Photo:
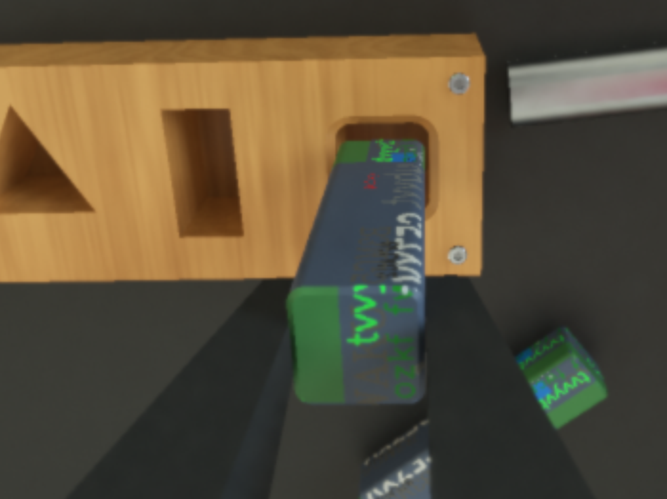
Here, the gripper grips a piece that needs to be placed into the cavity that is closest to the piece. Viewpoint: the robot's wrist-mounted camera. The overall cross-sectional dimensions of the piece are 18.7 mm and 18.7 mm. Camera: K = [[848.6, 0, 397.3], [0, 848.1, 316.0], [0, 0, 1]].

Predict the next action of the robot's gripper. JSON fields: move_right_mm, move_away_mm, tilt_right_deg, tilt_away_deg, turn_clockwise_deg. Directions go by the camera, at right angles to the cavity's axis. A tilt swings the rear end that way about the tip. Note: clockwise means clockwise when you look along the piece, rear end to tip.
{"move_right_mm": -0.2, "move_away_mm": -0.2, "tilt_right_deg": 0, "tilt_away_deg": 0, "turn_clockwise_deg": 0}
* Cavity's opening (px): (382, 171)
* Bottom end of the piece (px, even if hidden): (382, 181)
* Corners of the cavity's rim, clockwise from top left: (333, 125), (429, 124), (430, 215), (338, 217)
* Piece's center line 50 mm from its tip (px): (369, 270)
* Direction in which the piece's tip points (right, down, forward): [0.03, -0.44, 0.90]
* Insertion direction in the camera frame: [0.02, -0.44, 0.90]
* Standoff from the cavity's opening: 0.0063 m
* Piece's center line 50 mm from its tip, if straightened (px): (371, 270)
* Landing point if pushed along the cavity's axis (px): (383, 172)
